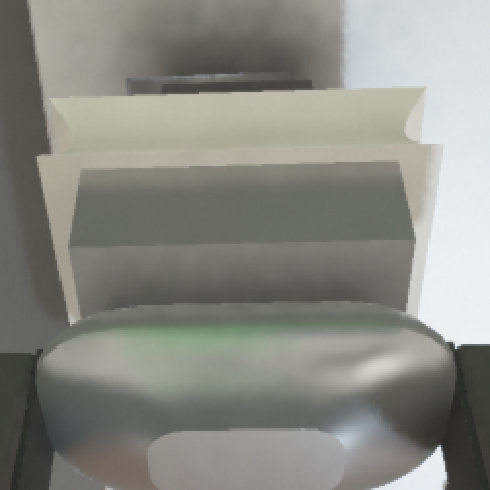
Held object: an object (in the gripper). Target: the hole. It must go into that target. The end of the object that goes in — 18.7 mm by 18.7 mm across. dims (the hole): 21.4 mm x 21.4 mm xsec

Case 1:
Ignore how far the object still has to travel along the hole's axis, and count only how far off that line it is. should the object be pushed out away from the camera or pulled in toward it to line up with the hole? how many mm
pushed out away from the camera, 1.8 mm

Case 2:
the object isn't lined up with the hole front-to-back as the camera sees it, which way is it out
forward, toward the camera
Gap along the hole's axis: 1.3 mm
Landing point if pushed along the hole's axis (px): x=237, y=132
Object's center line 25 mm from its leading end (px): x=241, y=270
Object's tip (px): x=237, y=137
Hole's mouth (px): x=211, y=145

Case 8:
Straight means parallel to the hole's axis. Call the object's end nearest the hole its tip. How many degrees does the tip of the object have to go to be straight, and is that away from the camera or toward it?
6°, away from the camera

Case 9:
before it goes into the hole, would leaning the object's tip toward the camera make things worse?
yes

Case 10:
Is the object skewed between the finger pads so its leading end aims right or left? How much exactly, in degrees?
0°
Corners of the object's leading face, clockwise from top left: x=166, y=83, x=306, y=79, x=303, y=187, x=174, y=191

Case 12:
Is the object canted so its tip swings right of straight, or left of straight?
Right

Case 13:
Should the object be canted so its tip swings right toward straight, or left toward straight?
Left
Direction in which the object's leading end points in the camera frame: [0.02, -0.66, 0.75]
